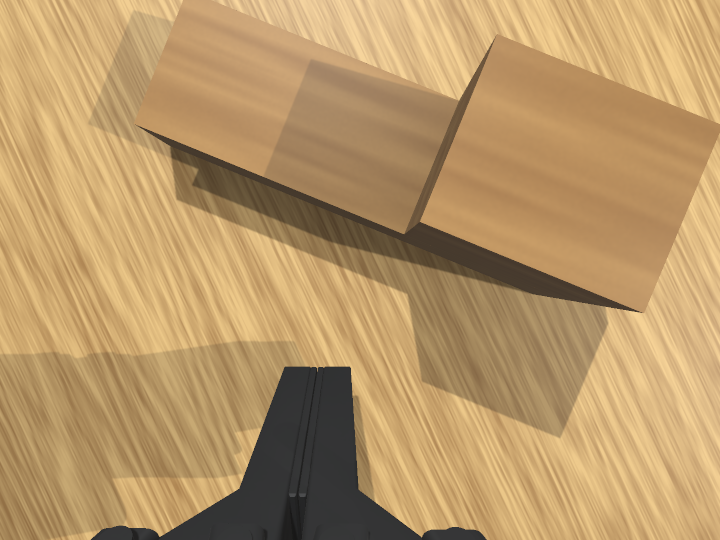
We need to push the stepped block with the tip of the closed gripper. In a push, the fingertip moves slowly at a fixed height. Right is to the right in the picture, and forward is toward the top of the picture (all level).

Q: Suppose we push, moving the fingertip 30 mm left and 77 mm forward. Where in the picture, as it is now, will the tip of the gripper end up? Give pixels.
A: (180, 38)

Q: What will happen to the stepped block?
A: It slides, and turns clockwise by about 25° (seen from above).

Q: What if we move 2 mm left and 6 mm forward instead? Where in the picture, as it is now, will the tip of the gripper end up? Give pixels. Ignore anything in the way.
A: (308, 372)

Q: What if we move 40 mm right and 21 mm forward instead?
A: (507, 301)

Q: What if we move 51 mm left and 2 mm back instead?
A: (82, 407)
